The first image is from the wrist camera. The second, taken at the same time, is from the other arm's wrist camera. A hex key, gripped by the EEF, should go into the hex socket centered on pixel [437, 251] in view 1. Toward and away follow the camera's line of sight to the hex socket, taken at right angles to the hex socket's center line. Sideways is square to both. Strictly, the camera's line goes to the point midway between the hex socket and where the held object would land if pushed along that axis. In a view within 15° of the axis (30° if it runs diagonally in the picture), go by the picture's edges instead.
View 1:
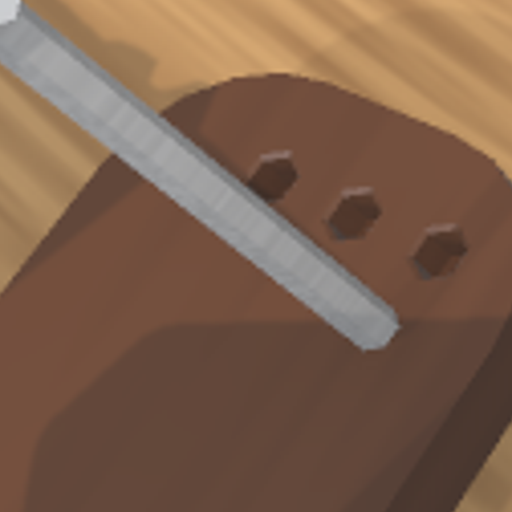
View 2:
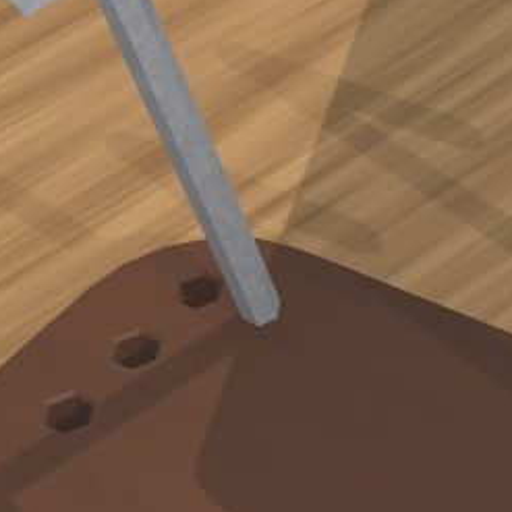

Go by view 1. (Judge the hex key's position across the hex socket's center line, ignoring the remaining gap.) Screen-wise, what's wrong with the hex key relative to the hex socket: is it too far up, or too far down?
It's too far down on the screen.

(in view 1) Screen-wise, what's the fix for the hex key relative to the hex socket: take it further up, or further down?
Take it further up on the screen.

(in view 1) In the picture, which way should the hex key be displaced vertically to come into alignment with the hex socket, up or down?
Up

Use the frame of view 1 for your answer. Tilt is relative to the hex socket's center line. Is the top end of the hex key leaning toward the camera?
No

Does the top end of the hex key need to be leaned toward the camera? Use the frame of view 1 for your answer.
Yes

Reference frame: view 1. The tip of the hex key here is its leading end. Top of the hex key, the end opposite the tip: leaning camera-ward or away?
Away
